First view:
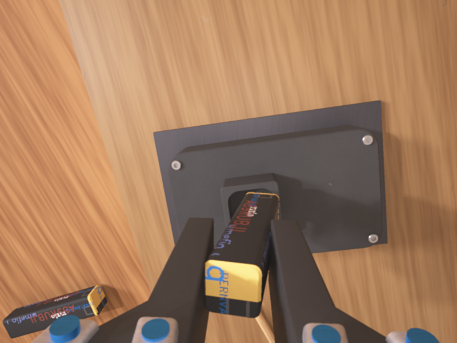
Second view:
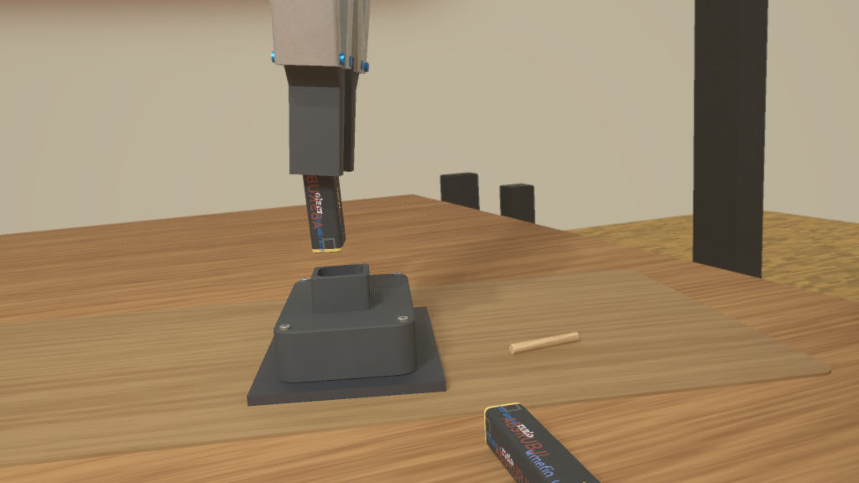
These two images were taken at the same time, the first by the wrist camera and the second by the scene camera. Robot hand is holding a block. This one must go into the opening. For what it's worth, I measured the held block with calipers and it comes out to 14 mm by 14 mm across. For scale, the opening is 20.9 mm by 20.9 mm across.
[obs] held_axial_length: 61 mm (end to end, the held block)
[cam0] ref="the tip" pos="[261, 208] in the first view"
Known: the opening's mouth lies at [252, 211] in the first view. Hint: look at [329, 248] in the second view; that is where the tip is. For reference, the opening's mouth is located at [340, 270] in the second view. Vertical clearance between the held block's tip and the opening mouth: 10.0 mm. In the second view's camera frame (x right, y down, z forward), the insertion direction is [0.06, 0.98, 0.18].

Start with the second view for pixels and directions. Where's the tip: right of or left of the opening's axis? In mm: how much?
4 mm left
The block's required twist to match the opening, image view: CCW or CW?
CCW
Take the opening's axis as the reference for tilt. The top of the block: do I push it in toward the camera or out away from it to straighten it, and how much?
Out away from the camera, 9 degrees
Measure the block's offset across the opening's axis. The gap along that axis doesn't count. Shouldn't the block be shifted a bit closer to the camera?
Yes
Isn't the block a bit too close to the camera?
No
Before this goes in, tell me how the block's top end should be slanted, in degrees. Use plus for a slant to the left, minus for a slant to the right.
-2°
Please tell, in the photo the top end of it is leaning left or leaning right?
left
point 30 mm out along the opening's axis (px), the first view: [253, 240]
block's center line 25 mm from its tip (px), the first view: [253, 232]
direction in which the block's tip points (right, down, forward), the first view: [0.21, -0.20, 0.96]
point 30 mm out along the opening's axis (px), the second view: [335, 206]
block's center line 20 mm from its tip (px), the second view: [324, 206]
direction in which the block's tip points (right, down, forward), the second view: [0.08, 0.94, 0.33]
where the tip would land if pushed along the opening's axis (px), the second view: [331, 269]
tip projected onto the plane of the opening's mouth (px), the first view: [261, 201]
